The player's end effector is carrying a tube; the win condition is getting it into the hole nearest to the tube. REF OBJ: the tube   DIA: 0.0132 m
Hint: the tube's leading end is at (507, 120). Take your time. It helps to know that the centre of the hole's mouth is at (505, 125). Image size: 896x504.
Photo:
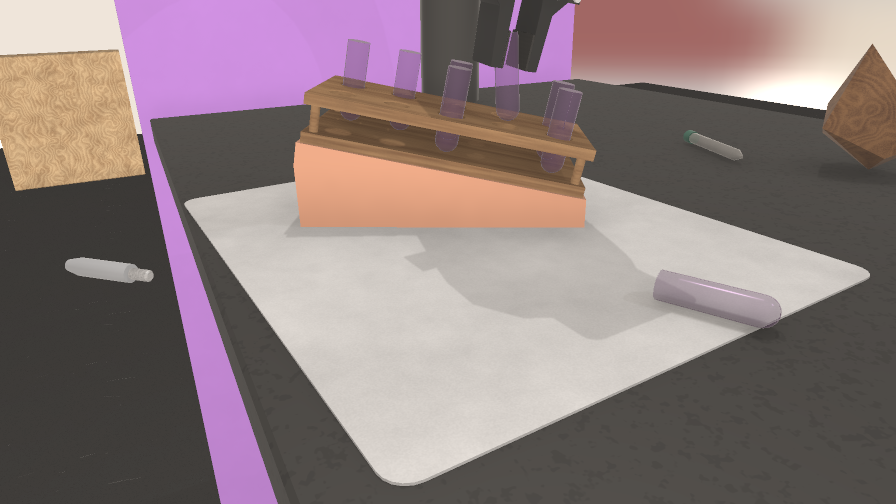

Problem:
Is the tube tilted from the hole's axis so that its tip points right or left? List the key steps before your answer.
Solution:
Tip at (507, 120)
30 mm back along its center line: (506, 65)
If it were straight, that would be at (520, 66)
The difference has a component of 13.5 px left
At about 1.82 px/mm, that's 13.5 / 1.82 = 7.4 mm
Its rear end leans asin(7.4 / 30) = 14° that way, so its tip points right
So: right
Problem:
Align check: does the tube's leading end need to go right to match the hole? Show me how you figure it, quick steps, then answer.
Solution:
Tip at (507, 120), hole at (505, 125)
Gap along the axis ≈ 2.6 mm
Pushed straight in, it lands at (506, 124)
Its miss has a component of 1.5 px right
Scale that way ≈ 1.77 px/mm
Offset = 1.5 / 1.77 = 0.8 mm
So: no
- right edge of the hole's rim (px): (518, 128)
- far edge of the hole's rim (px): (505, 123)
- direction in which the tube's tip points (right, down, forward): [0.06, 0.94, 0.35]
